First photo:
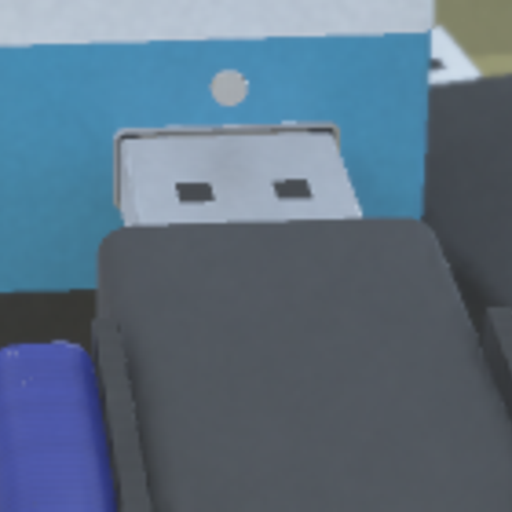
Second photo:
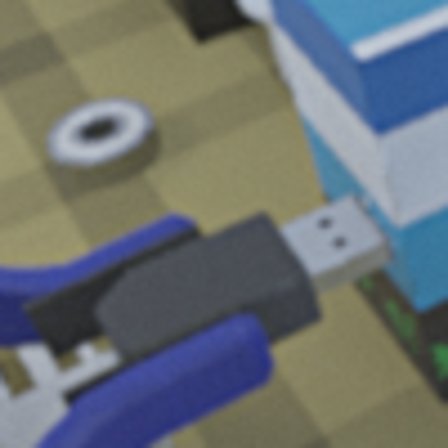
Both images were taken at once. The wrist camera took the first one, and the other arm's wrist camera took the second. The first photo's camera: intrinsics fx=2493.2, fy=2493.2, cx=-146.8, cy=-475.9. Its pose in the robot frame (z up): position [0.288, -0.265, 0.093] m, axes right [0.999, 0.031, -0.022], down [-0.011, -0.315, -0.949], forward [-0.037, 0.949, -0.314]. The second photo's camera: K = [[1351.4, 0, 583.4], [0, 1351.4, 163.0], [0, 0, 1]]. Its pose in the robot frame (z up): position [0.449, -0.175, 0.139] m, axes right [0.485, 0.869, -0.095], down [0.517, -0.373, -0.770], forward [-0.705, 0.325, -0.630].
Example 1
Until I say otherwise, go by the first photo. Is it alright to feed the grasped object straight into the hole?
Yes. It's lined up and straight, so guide it straight in.
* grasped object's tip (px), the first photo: (225, 168)
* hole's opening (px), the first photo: (226, 166)
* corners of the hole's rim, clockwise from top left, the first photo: (119, 133), (335, 126), (332, 199), (118, 205)
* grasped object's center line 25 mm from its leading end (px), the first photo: (311, 466)
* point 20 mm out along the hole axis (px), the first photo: (293, 393)
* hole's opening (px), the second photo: (373, 227)
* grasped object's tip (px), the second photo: (372, 227)
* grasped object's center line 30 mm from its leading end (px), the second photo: (172, 320)
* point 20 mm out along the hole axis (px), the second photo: (243, 288)
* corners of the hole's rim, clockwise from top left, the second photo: (352, 193), (389, 238), (395, 262), (358, 217)
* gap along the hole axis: 0 mm
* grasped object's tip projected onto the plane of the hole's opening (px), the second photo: (373, 227)
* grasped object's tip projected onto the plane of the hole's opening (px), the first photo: (224, 166)
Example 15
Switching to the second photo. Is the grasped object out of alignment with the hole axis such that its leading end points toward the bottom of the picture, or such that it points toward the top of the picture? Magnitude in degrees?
0 degrees
